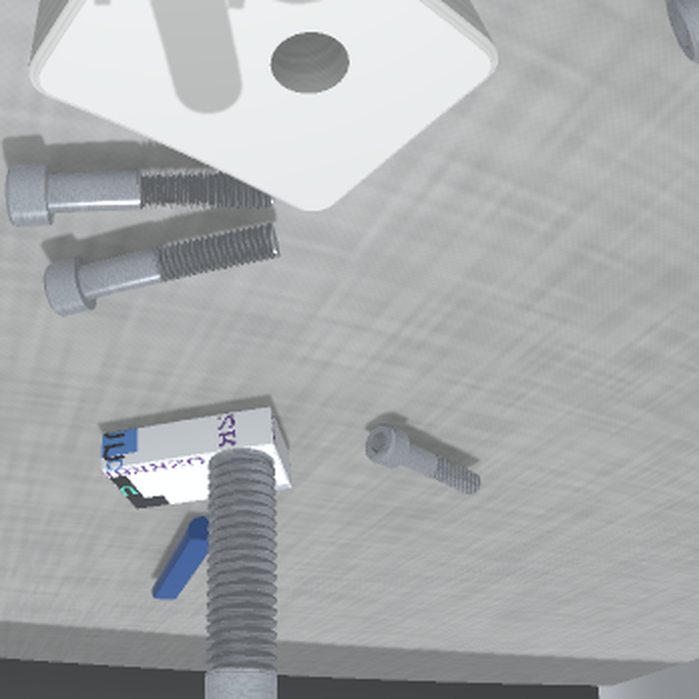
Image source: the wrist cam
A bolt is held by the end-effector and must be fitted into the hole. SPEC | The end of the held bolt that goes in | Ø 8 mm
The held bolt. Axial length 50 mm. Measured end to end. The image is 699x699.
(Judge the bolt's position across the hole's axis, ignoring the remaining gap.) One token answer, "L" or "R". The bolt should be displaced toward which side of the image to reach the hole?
R
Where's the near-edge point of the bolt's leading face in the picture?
(237, 447)
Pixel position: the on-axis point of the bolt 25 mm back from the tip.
(241, 675)
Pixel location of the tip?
(241, 461)
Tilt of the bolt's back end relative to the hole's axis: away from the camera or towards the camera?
away
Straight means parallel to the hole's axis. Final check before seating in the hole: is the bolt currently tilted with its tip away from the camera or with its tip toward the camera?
It is tilted with its tip 2° toward the camera.
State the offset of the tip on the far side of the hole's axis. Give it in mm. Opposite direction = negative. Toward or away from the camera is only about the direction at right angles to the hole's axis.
24.8
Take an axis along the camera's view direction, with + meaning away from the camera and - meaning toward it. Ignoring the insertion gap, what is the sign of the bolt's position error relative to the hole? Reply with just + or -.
+
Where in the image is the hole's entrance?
(310, 63)
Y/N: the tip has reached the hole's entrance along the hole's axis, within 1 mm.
no
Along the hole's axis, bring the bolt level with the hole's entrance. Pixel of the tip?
(223, 214)
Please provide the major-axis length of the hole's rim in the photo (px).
79 px
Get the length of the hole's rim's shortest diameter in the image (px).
61 px
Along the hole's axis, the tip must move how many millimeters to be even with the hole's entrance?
39.7 mm
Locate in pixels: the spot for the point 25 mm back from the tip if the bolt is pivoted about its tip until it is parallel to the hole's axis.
(250, 673)
